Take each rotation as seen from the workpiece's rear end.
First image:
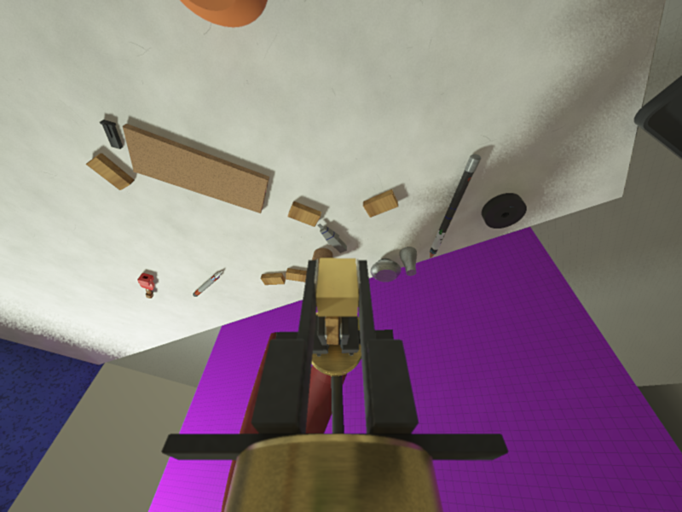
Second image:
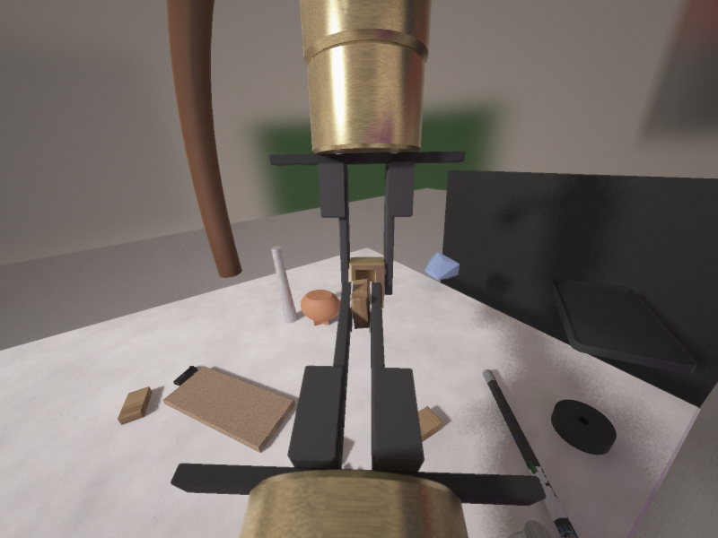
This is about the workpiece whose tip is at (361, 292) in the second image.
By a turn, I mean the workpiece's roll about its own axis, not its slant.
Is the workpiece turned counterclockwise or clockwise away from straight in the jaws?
counterclockwise
